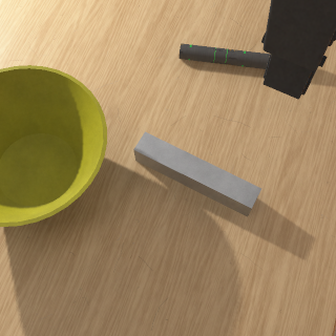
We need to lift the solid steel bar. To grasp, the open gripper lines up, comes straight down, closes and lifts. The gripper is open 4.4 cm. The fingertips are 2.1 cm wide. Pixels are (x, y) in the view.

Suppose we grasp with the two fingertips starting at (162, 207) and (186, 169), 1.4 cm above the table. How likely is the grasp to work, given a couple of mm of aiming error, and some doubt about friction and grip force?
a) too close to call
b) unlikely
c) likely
b
